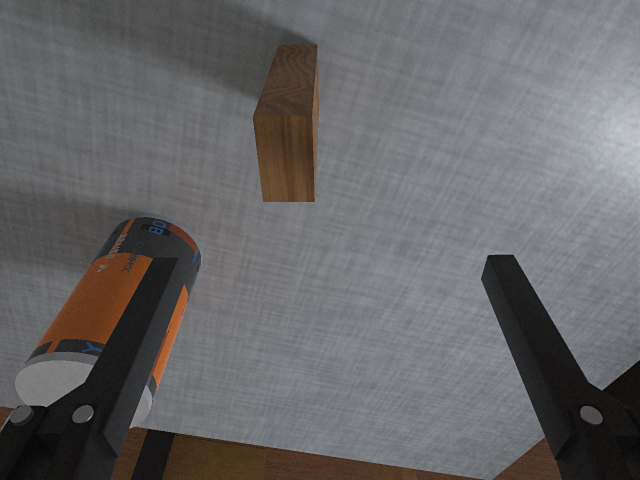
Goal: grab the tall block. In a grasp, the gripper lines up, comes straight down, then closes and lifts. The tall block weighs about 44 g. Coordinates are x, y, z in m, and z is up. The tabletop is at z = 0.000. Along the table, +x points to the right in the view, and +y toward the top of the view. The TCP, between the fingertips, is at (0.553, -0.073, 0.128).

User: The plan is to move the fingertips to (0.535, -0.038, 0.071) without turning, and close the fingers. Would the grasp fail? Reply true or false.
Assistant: false

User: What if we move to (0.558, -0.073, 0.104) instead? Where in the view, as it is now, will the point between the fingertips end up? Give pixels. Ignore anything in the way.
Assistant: (343, 228)

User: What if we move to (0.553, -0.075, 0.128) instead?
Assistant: (331, 273)

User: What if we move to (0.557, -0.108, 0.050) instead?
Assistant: (336, 222)

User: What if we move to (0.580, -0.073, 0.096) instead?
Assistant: (396, 218)
